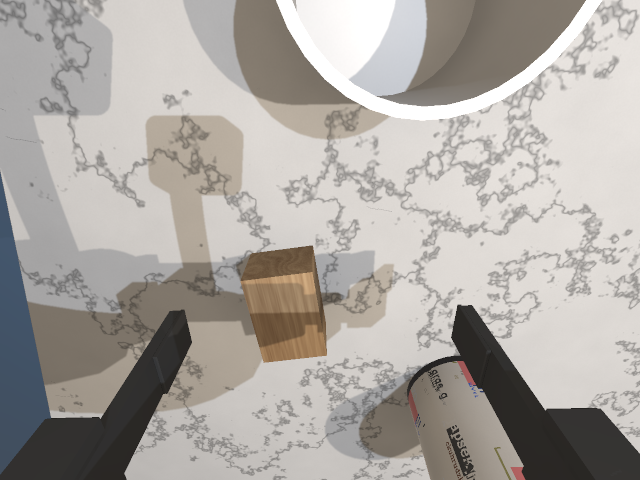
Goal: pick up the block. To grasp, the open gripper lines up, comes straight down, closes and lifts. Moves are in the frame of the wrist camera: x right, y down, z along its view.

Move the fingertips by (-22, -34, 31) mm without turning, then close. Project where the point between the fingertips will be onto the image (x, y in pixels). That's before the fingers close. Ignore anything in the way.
(278, 242)

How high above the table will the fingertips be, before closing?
20 mm

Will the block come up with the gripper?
No
